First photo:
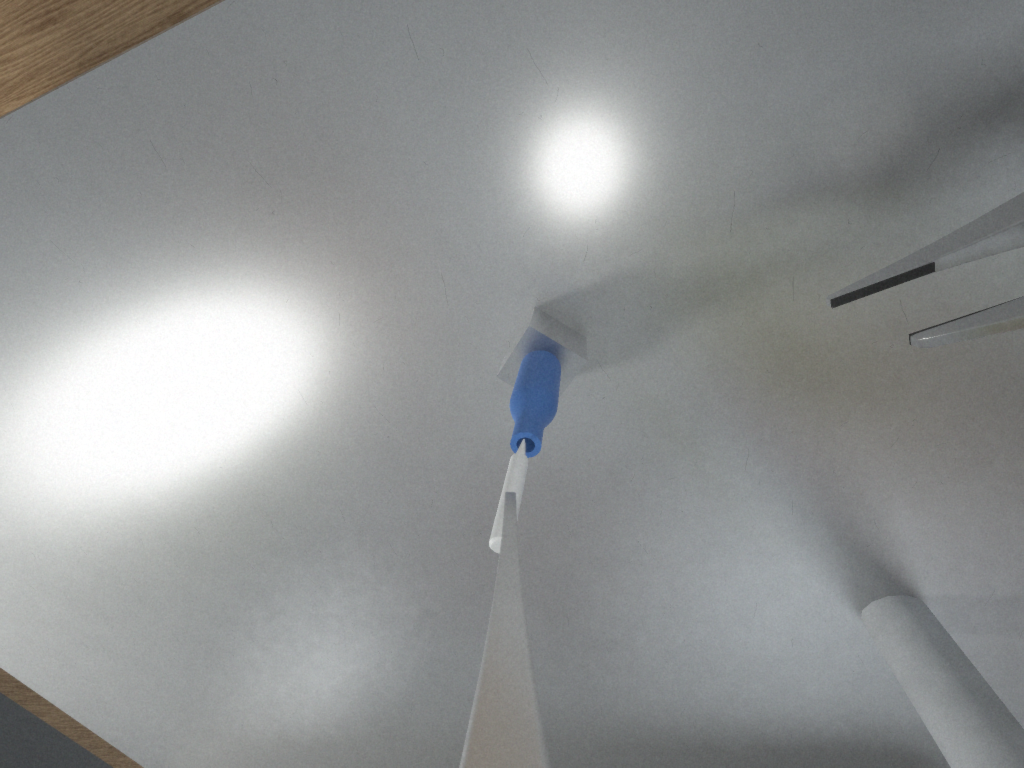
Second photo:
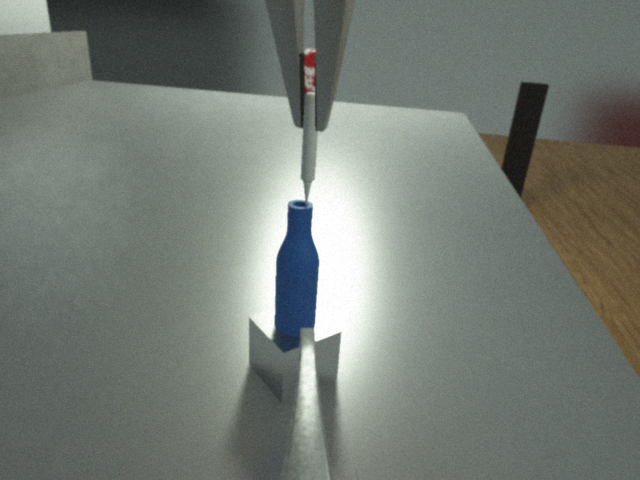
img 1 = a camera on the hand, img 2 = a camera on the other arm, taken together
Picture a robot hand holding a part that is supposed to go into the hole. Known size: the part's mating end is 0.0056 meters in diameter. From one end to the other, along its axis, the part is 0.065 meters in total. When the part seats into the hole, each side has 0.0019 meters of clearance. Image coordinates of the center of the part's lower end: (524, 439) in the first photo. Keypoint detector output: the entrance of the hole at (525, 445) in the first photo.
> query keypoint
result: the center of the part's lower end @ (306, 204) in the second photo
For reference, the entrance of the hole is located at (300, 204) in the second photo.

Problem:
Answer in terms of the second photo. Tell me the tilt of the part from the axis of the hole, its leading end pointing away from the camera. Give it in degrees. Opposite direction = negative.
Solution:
-1
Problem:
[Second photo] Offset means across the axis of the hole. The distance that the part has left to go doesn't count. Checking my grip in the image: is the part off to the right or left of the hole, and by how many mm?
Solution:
Right, 3 mm
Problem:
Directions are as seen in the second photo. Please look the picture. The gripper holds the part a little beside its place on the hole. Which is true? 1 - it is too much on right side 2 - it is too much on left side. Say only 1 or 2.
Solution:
1
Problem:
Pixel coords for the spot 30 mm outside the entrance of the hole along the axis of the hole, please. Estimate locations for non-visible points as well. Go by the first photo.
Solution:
(517, 486)
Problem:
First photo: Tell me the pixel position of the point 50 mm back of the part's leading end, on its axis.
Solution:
(507, 515)
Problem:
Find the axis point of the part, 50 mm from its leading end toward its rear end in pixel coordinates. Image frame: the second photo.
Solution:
(311, 121)
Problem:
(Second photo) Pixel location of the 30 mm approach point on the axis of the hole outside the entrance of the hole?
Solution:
(302, 155)
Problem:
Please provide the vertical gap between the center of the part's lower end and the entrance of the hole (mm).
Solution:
0 mm
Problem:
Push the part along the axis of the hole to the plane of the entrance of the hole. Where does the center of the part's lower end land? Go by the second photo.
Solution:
(306, 204)
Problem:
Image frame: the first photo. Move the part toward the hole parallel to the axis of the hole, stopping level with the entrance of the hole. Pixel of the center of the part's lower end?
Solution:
(524, 439)
